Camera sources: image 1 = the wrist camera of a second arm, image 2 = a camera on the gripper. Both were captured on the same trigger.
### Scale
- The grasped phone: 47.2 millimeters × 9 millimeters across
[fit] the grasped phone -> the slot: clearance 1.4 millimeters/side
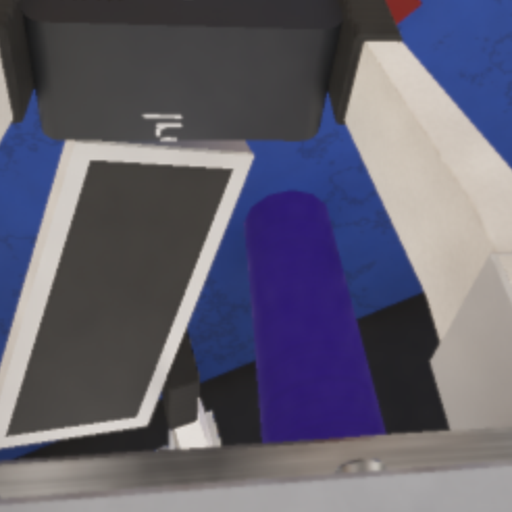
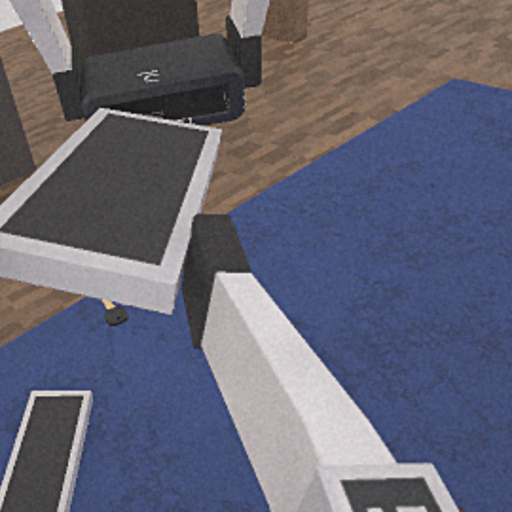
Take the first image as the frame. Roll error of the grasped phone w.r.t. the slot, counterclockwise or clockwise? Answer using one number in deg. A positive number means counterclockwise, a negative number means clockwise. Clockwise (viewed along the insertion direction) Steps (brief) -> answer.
Across its tip, its midline runs from [76, 129] to [247, 144]
Matched to the slot, that would run from [76, 116] to [252, 156]
So it's rolled about 14° clockwise
=> -14
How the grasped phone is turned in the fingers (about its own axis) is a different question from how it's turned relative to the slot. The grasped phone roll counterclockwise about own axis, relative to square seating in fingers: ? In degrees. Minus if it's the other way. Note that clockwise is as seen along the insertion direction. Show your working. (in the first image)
Across its tip, its midline runs from [76, 129] to [247, 144]
Square in the fingers, that would run from [76, 128] to [247, 145]
So it's rolled about 2° clockwise
=> -2
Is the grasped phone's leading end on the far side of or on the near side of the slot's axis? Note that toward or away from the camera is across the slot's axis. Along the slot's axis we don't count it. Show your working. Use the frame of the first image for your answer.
The first image: tip at [167, 137], slot at [185, 107]
The second image: tip at [159, 129], slot at [166, 109]
Let g be the gap along the axis, d the offset away from the first image's camera, and s the offset to the right in the first image
s ≈ -4.2 mm
In the first image it looks 7.5 mm out along the axis: 0.72 g - 0.69 d - 0.01 s = 7.5
In the second image it looks 6.4 mm out along the axis: 0.5 g + 0.86 d + 0.1 s = 6.4
Solving: g = 11.5 mm, d = 1.2 mm
=> far side
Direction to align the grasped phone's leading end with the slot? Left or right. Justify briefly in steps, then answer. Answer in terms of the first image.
Tip at [167, 137], slot at [185, 107]
Gap along the axis ≈ 11.5 mm
Pushed straight in, it lands at [168, 104]
Its miss has a component of 17.6 px left
Scale that way ≈ 4.14 px/mm
Offset = 17.6 / 4.14 = 4.3 mm
=> right
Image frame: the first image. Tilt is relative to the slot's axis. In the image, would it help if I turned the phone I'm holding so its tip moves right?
No
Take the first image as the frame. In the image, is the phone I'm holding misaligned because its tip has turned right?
Yes
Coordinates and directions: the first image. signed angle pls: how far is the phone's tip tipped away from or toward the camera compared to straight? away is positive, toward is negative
+15°
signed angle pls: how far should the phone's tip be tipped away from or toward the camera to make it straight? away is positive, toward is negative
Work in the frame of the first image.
-15°
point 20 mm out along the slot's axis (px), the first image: [183, 163]
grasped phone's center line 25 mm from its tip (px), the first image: [140, 216]
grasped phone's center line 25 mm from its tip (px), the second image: [145, 152]
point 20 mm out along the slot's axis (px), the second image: [173, 136]
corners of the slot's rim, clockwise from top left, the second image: [101, 108], [227, 84], [229, 111], [107, 133]
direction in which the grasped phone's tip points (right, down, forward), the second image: [0.20, -0.50, 0.84]
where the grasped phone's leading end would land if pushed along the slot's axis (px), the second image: [155, 114]
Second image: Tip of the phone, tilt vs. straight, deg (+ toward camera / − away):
-17°
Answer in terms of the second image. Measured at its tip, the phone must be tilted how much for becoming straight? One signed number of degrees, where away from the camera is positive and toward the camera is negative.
-17°
